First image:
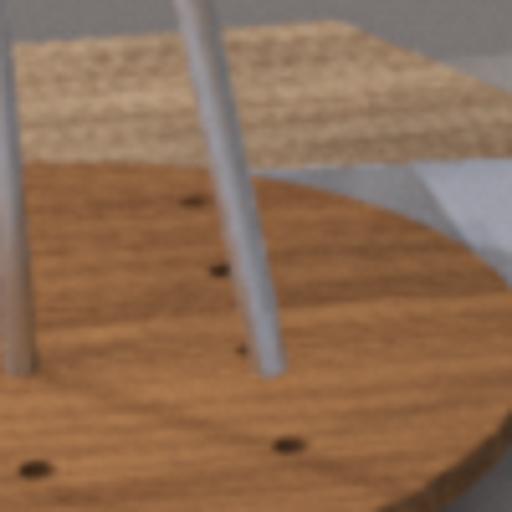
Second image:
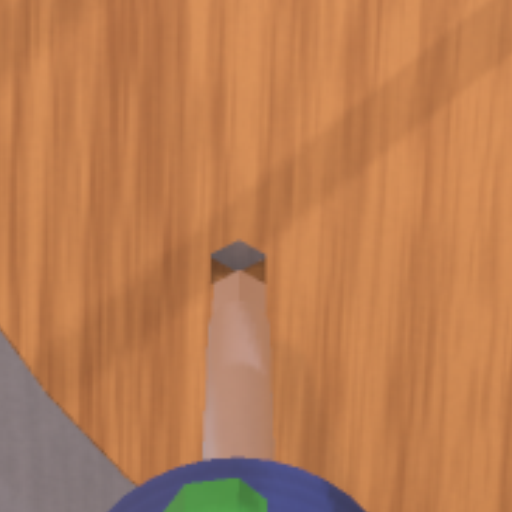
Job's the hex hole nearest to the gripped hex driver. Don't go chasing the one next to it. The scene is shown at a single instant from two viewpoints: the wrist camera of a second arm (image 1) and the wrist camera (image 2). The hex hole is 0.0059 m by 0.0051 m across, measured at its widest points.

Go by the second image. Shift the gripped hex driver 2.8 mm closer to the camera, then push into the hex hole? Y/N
No. That move goes the wrong way. Swing the gripped hex driver's back end 9.2° farther from the camera, pivoting on its tip. Shift the gripped hex driver 2.8 mm farther from the camera. Then guide it straight in.
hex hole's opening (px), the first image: [291, 445]
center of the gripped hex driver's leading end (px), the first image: [270, 371]
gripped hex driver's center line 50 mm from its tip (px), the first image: [200, 30]
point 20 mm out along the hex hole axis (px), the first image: [289, 318]
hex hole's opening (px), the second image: [238, 268]
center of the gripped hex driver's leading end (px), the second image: [239, 297]
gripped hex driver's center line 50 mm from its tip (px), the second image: [238, 494]
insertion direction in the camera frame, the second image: [0.01, -0.40, 0.92]
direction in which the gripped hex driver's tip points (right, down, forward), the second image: [0.01, -0.24, 0.97]
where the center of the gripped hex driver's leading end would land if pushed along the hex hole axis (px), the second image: [239, 241]
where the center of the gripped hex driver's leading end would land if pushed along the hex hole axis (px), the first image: [272, 447]

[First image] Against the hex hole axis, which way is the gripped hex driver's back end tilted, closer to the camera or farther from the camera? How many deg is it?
closer, 1.6°

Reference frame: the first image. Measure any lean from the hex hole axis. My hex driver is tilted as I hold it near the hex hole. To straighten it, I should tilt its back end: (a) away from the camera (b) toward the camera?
a

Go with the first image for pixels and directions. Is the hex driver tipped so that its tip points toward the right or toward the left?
Its tip points toward the right.

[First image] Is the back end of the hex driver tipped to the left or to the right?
left
